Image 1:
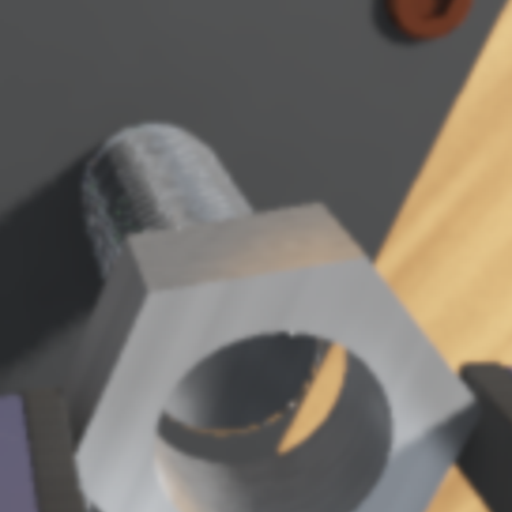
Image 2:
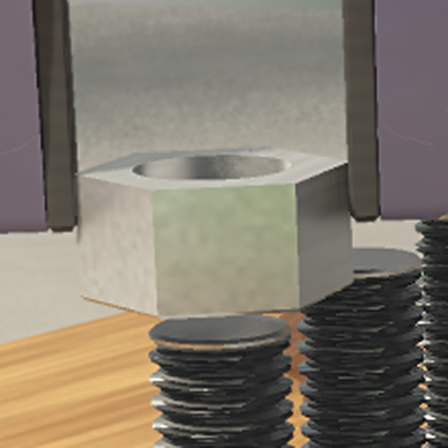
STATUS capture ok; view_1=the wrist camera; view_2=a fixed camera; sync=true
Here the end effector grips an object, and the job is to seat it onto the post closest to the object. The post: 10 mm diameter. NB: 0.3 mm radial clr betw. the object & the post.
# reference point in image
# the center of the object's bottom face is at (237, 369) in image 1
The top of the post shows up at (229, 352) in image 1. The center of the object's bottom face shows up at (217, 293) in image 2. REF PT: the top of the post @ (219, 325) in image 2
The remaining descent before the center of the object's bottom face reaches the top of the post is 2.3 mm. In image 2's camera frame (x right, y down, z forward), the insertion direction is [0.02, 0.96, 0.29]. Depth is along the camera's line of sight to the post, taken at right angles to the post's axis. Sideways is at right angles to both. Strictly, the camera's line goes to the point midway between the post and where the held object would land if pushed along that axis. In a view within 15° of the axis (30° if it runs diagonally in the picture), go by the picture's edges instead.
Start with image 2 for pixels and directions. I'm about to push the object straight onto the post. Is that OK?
Yes. It's lined up and straight, so slide it straight on.

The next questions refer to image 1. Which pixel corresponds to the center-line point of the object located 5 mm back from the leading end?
(257, 410)

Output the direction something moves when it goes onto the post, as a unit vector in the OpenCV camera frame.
[0.02, -0.40, 0.92]

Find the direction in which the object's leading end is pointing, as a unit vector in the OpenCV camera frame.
[0.02, -0.40, 0.92]

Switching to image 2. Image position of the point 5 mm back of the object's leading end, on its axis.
(214, 219)

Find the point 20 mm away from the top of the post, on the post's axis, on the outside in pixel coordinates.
(206, 27)

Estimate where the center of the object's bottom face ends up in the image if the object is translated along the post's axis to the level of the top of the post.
(219, 326)

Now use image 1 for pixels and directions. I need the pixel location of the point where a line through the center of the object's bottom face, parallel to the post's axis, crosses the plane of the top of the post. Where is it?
(229, 352)
